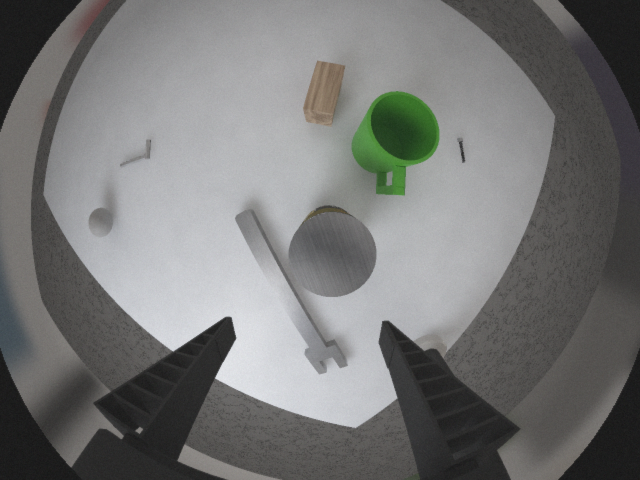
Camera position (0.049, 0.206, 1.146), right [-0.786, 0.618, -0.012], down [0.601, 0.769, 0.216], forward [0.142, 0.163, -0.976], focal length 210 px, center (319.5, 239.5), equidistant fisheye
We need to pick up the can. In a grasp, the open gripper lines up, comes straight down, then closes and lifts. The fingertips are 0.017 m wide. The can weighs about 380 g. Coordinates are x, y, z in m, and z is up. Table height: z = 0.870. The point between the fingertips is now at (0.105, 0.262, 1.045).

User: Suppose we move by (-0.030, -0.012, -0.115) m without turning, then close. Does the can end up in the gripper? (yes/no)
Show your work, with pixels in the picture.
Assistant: Open fingertips: (285, 243) and (369, 243)
Their height above the table: 0.059 m
Way in: clear.
The fingers overlap it by 0.051 m from their tips.
Width at the pads: 0.073 m
Once gripped, the pads press on it head-on.
Weight: about 380 g
Center of mass: (330, 242), 0.001 m horizontally from the middle of where it's gripped
The pads can hold that.
Answer: yes

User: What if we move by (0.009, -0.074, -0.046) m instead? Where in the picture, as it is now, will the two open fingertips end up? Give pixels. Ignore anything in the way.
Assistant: (190, 232) and (297, 232)

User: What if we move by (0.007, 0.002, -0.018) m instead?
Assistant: (239, 320) and (367, 324)

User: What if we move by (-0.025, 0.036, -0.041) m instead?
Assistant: (305, 315) and (413, 311)

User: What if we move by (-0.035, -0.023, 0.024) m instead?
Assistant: (227, 288) and (431, 288)
